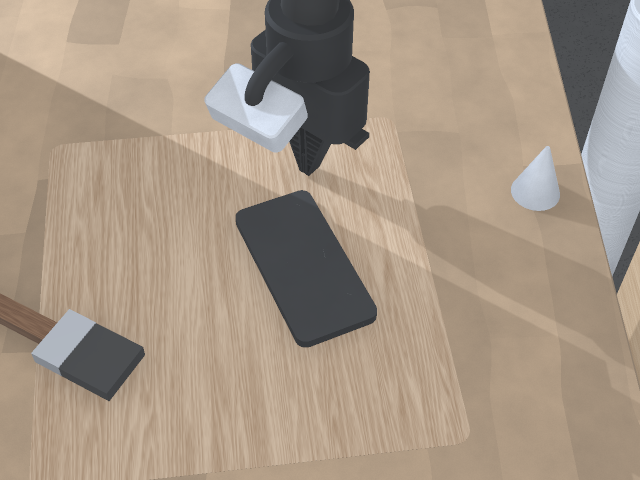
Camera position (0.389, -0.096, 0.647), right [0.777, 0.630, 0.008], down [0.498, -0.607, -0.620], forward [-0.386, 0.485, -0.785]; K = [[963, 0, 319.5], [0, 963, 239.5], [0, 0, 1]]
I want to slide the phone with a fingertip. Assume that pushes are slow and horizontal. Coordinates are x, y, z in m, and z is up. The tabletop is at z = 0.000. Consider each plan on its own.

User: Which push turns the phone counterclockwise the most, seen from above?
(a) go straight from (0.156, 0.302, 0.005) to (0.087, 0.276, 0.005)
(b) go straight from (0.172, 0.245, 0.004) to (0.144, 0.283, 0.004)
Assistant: (b)

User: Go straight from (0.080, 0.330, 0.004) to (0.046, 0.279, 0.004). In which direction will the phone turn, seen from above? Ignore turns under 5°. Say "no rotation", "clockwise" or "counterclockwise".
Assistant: counterclockwise

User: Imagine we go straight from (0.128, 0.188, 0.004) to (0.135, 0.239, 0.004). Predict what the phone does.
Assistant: It slides, and turns counterclockwise by about 15° (seen from above).

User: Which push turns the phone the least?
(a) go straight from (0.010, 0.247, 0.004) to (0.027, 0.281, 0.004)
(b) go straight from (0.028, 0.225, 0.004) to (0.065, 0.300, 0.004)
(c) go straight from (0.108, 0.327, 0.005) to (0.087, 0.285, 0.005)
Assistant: (c)

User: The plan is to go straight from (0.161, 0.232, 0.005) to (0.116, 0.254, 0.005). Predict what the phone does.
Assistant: It slides along with almost no turn.
